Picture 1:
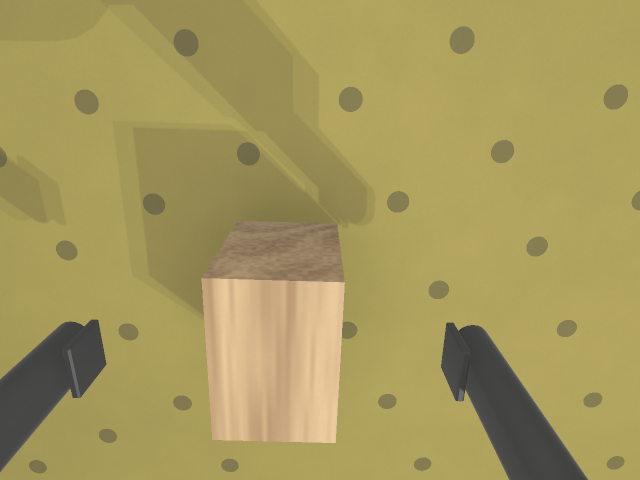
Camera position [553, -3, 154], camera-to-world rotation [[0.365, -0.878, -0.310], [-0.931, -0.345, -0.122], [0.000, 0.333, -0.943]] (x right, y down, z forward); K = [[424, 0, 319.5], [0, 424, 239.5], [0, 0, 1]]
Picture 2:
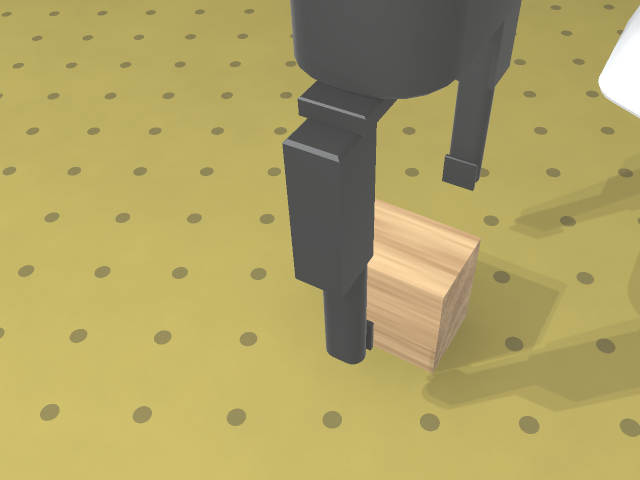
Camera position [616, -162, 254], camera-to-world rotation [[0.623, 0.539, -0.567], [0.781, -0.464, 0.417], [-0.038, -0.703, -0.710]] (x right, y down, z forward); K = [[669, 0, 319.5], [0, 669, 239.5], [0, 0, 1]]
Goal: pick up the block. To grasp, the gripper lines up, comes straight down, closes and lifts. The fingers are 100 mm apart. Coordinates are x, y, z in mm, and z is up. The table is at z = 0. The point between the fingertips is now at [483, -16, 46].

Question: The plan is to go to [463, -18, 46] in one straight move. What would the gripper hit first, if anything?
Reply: Nothing
